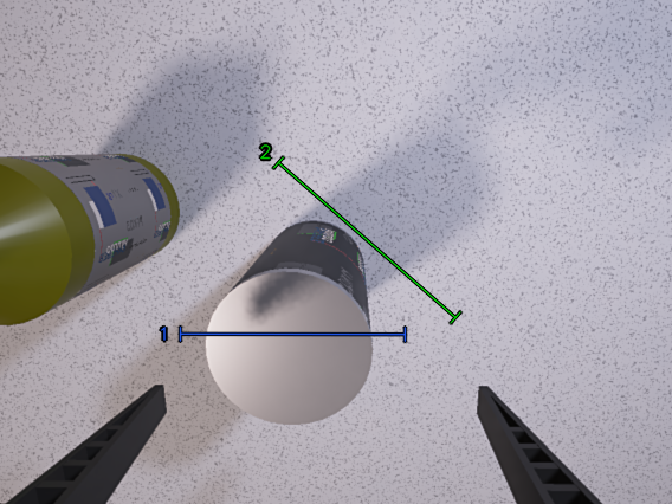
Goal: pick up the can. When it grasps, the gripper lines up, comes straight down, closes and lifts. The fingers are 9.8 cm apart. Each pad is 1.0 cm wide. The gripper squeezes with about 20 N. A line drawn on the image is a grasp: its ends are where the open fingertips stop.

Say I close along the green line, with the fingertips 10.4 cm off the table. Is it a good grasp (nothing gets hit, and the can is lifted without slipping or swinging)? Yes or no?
No
